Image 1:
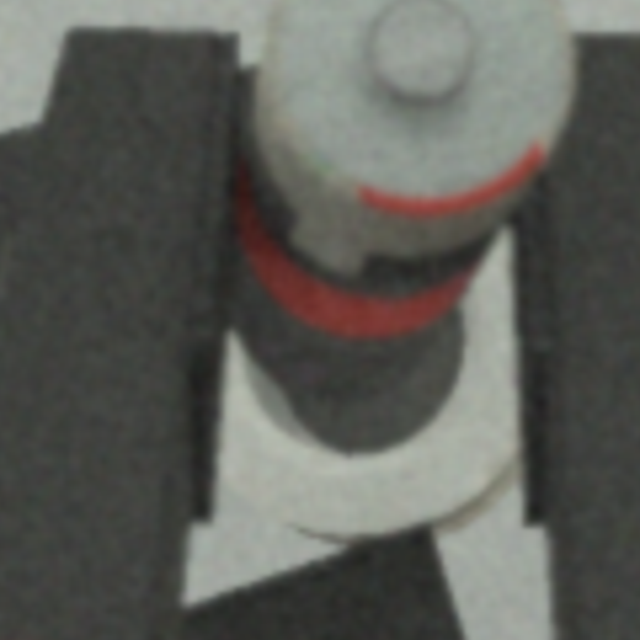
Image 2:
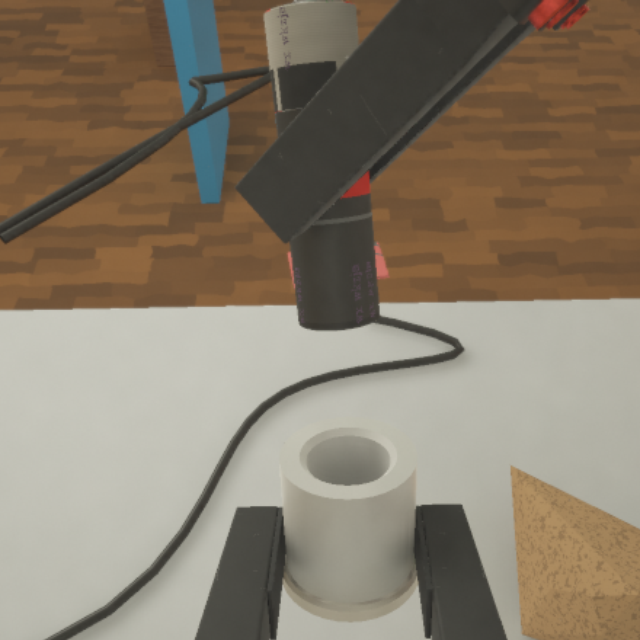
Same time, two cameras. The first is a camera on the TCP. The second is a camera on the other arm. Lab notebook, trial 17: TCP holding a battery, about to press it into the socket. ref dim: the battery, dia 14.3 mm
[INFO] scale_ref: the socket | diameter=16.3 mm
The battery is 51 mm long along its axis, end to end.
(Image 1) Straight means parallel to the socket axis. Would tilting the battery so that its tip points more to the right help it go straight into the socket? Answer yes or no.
yes
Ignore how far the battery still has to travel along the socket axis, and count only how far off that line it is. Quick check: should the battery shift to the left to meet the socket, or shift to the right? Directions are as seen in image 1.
It should shift to the left.
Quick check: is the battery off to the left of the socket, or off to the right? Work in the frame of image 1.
It's off to the right.
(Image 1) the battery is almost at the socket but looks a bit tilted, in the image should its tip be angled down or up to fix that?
its tip should be angled up.
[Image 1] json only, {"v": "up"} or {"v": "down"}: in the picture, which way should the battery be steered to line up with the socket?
{"v": "down"}
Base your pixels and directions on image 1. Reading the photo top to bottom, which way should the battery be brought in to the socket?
Toward the bottom
